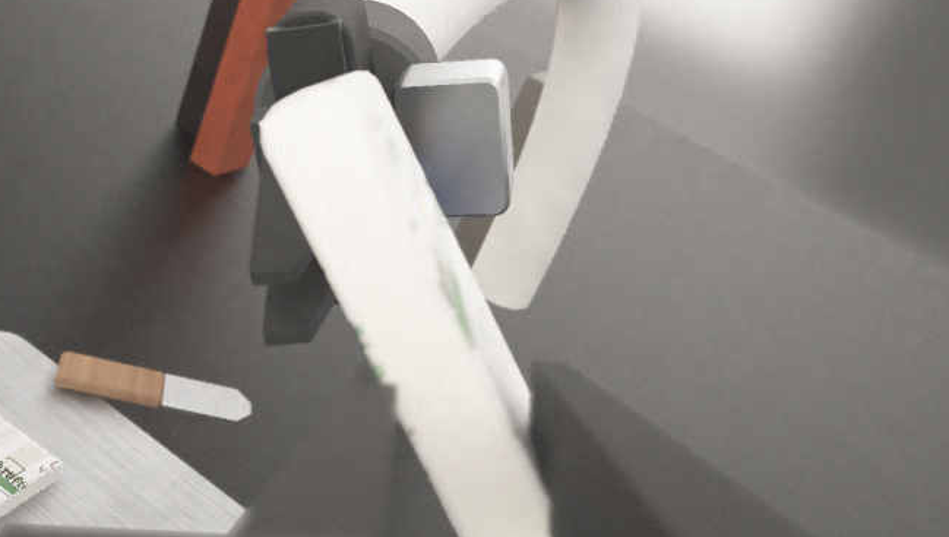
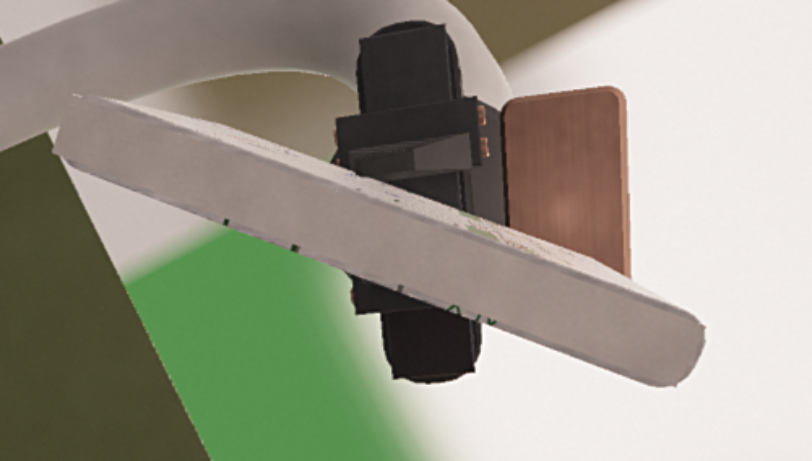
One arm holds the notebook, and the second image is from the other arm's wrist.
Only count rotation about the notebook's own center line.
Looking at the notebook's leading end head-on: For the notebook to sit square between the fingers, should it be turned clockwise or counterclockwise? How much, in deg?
counterclockwise, 28°
